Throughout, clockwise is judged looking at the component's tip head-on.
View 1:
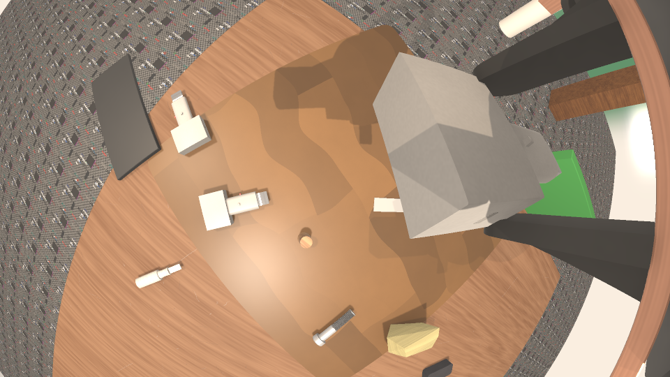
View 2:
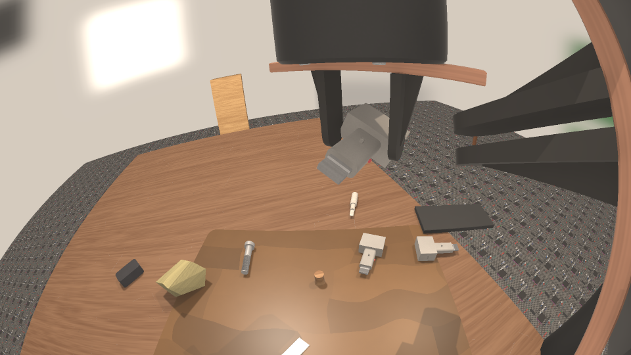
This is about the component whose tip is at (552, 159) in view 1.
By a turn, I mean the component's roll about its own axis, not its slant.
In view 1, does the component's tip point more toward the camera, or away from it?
Away

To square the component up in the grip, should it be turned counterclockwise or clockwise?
Counterclockwise
